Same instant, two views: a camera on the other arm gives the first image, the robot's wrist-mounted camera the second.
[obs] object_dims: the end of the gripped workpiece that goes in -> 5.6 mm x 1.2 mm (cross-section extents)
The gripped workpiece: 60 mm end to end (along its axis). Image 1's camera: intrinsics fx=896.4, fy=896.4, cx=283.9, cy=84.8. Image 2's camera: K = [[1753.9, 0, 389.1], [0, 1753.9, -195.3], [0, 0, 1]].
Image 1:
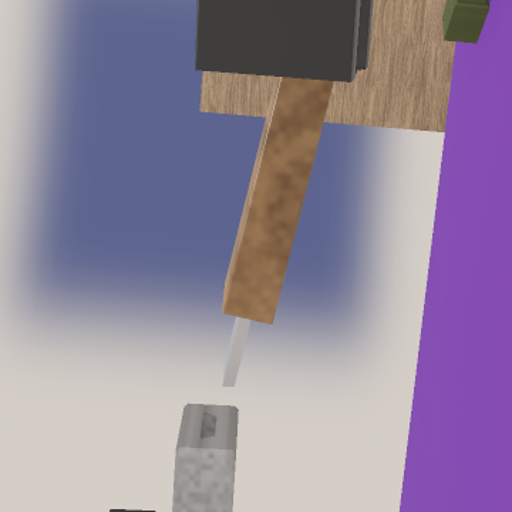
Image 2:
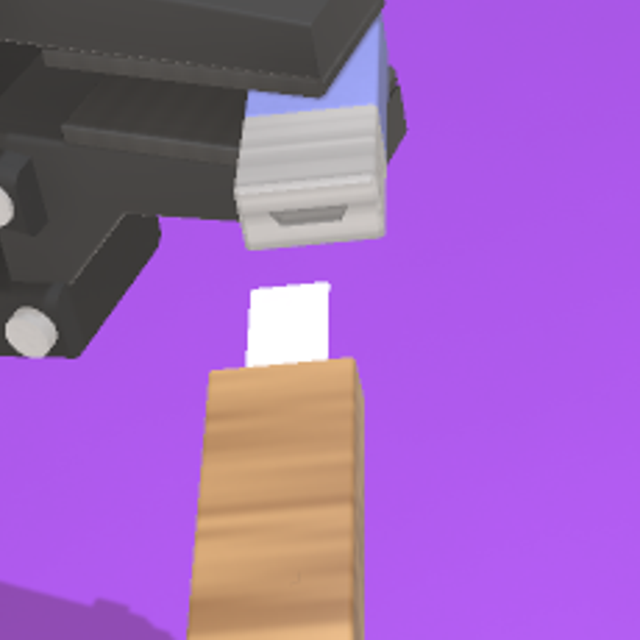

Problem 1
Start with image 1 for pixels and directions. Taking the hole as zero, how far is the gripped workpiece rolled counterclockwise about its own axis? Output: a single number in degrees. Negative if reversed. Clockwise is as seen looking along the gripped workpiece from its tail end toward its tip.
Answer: 0
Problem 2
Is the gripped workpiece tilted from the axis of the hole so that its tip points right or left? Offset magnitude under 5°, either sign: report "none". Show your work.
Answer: Tip at [229, 376]
30 mm back along its center line: [300, 91]
If it were straight, that would be at [247, 82]
The difference has a component of 53.3 px right
At about 10.12 px/mm, that's 53.3 / 10.12 = 5.3 mm
Its tail end leans asin(5.3 / 30) = 10° that way, so its tip points left
=> Left
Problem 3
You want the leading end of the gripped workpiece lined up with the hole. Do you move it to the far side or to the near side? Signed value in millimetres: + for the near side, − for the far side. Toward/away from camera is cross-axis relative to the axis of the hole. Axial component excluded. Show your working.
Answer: Image 1: tip at [229, 376], hole at [209, 425]
Image 2: tip at [291, 290], hole at [309, 216]
Let g be the gap along the axis, d the offset away from image 1's camera, and s the offset to the right in image 1
s ≈ 1.7 mm
In image 1 it looks 4.7 mm out along the axis: 0.9 g + 0.44 d = 4.7
In image 2 it looks -0.9 mm across the axis (right is positive): 0.97 d + 0.23 s = -0.9
Solving: g = 5.9 mm, d = -1.3 mm
=> -1.3
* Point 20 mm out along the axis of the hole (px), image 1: [220, 236]
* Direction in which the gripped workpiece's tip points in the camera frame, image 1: [-0.24, 0.97, 0.08]
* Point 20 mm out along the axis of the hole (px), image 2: [293, 419]
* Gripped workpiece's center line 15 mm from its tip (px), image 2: [283, 480]
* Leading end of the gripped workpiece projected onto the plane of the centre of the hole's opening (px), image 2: [296, 236]
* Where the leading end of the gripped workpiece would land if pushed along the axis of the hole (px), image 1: [225, 432]
